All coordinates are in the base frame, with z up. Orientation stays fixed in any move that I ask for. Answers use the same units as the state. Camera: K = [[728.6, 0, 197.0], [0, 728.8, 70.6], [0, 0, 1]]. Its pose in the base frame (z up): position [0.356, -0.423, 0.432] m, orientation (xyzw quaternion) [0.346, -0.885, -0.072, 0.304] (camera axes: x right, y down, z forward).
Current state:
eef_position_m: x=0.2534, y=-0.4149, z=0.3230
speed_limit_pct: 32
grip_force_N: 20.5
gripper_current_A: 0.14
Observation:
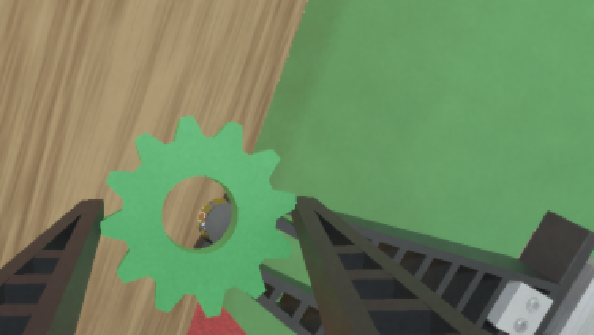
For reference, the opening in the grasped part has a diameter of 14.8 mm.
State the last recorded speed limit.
32%

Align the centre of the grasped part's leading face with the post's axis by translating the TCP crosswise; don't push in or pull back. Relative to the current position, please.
x=-0.0068, y=-0.0028, z=0.0061
